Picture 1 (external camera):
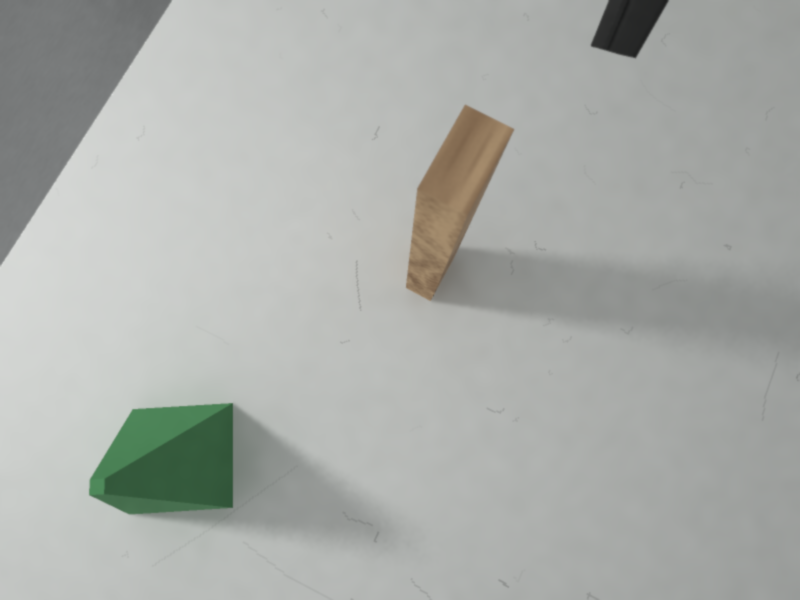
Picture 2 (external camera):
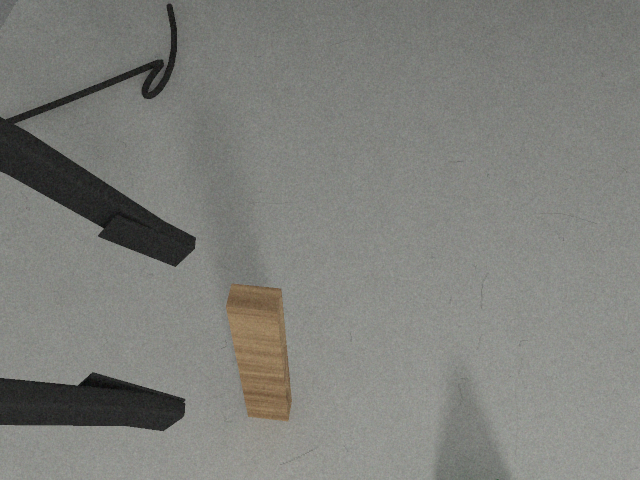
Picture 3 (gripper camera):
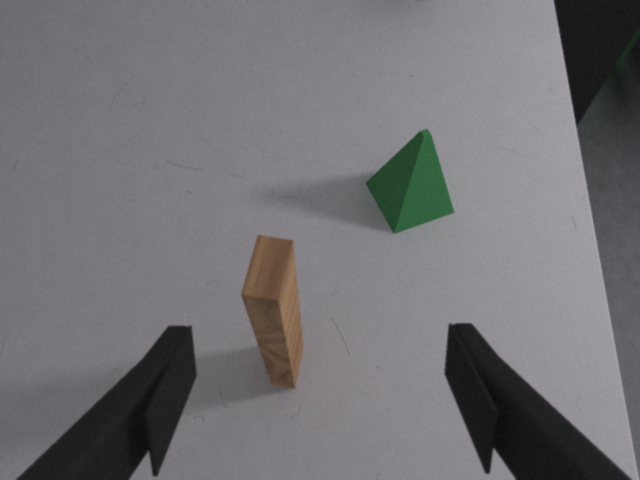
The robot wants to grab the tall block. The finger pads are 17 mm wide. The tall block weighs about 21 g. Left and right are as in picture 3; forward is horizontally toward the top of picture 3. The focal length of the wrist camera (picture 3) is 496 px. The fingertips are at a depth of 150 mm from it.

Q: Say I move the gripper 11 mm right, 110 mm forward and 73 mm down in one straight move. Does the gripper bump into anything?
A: No.

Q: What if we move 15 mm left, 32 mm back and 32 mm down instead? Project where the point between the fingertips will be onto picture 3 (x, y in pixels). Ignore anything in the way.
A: (274, 476)

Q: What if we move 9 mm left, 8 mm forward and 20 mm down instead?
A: (295, 346)

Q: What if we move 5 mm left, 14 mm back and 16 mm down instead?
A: (303, 407)

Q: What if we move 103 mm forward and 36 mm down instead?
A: (320, 162)

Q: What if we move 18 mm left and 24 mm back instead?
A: (255, 433)

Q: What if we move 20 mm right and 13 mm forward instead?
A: (382, 308)

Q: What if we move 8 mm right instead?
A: (347, 349)
